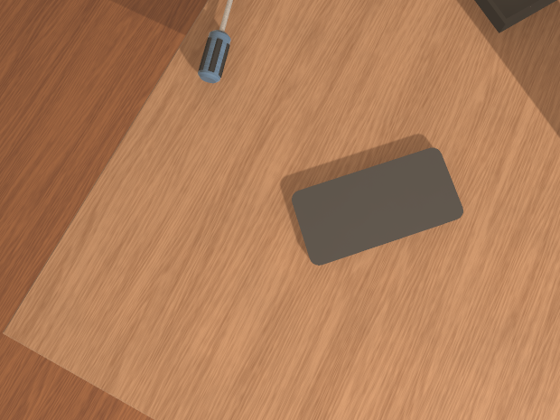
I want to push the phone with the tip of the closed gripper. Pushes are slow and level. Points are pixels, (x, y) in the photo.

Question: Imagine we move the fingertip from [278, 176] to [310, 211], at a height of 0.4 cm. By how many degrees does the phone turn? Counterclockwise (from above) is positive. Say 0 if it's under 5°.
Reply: 11
